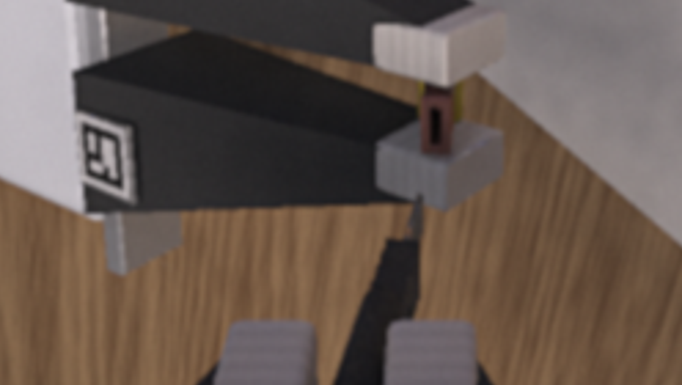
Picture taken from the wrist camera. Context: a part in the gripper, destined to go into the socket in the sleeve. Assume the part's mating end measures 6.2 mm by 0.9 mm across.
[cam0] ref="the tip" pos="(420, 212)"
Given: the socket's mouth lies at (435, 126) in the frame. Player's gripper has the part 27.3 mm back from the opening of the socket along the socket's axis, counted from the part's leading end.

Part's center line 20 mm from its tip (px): (396, 289)
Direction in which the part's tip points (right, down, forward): [0.13, -0.27, 0.95]
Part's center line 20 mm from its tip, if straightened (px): (409, 290)
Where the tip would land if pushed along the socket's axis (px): (431, 132)

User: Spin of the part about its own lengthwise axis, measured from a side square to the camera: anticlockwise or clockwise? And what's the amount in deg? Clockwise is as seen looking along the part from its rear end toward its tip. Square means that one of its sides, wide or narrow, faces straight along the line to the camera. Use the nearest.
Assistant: Anticlockwise, 15 degrees

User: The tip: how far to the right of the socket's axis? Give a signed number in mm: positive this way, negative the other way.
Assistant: -0.6

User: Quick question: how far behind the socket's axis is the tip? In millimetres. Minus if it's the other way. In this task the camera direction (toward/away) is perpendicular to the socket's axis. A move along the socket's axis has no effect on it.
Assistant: 1.1

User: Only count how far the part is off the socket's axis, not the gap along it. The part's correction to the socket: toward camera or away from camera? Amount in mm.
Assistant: Toward camera, 1.1 mm.
